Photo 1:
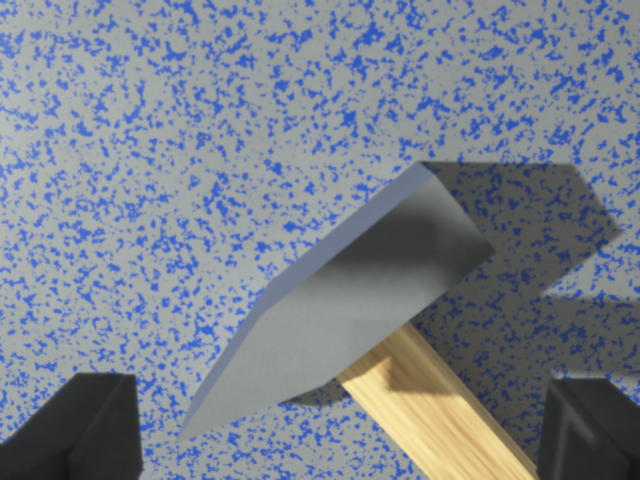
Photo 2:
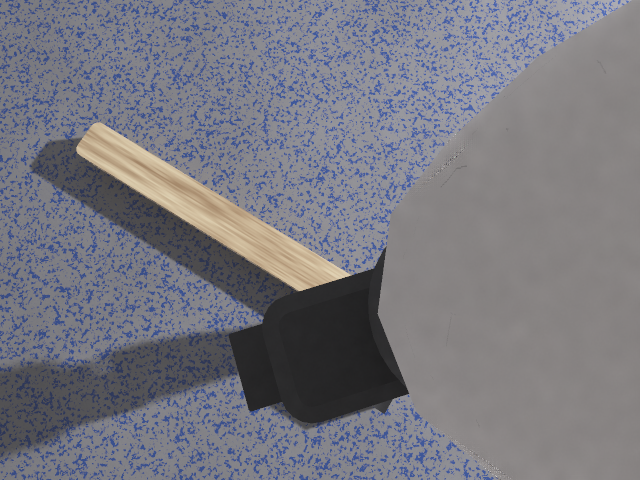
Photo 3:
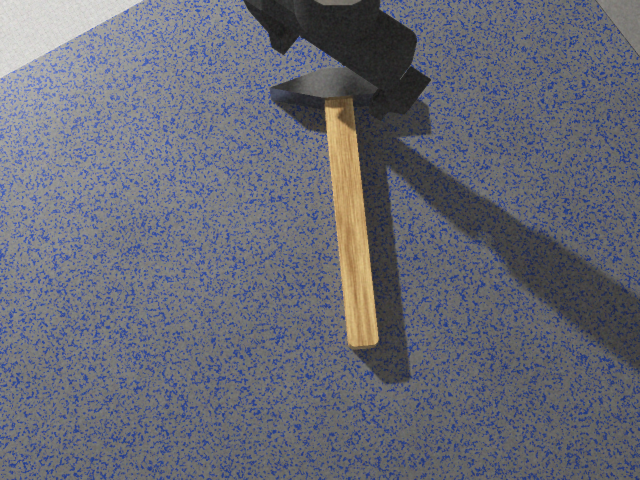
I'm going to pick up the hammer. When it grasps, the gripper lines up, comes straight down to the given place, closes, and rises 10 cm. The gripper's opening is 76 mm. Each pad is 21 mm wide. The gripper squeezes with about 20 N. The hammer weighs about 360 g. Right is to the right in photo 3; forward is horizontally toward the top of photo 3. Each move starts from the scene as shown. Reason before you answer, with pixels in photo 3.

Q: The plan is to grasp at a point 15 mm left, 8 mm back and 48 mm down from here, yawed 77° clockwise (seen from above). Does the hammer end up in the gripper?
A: Open fingertips: (294, 152) and (332, 68)
Their height above the table: 6 mm
Way in: clear.
The fingers overlap it by 18 mm from their tips.
Width at the pads: 31 mm
Once gripped, the pads press on it about 5° from head-on.
Weight: about 360 g
Center of mass: (342, 103), 19 mm horizontally from the middle of where it's gripped
The pads can hold that.
Answer: Yes

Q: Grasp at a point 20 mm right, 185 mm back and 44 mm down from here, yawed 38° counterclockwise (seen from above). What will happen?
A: Open fingertips: (309, 335) and (413, 331)
Their height above the table: 10 mm
Way in: clear.
The fingers overlap it by 7 mm from their tips.
Width at the pads: 21 mm
Once gripped, the pads press on it head-on.
Weight: about 360 g
Center of mass: (342, 103), 180 mm horizontally from the middle of where it's gripped
That's more twist than the pads can resist.
Answer: It swings in the fingers, since they grip too far from its center of mass.

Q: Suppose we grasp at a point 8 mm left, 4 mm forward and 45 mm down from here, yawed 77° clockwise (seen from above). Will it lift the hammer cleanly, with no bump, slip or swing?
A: Open fingertips: (303, 135) and (340, 52)
Their height above the table: 9 mm
Way in: clear.
The fingers overlap it by 15 mm from their tips.
Width at the pads: 35 mm
Once gripped, the pads press on it about 10° from head-on.
Weight: about 360 g
Center of mass: (342, 103), 17 mm horizontally from the middle of where it's gripped
The pads can hold that.
Answer: Yes
